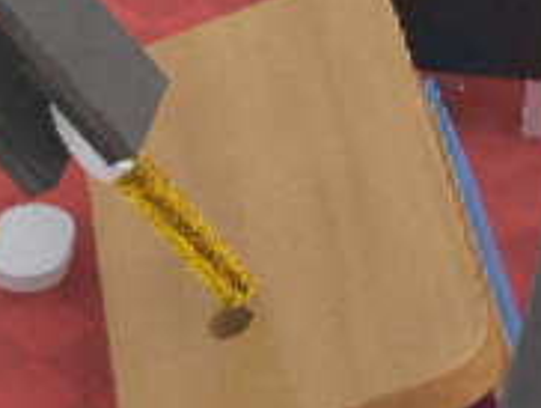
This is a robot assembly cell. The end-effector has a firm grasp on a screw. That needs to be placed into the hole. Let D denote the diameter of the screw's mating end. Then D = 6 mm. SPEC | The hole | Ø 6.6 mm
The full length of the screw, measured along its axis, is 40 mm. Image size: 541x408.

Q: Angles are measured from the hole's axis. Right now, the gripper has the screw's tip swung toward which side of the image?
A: Right
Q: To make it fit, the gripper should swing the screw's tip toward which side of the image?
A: Left
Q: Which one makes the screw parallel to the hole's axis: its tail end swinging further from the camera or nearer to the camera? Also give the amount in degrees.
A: 9.3° nearer
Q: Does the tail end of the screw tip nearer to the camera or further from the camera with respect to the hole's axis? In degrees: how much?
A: 9.3° further
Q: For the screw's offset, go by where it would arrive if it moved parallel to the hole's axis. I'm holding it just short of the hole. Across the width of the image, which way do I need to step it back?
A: To the left.
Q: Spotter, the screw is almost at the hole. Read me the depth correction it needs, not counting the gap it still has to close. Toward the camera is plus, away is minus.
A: +2.1 mm
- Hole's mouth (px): [229, 321]
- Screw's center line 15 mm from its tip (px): [175, 219]
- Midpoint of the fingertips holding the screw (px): [99, 140]
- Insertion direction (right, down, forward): [0.38, 0.74, 0.55]
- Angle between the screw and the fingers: 0.0°
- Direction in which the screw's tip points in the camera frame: [0.61, 0.69, 0.39]
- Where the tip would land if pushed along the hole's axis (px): [245, 303]
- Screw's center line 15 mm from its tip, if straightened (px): [202, 214]
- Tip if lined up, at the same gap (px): [224, 310]
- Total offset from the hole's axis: 3.7 mm
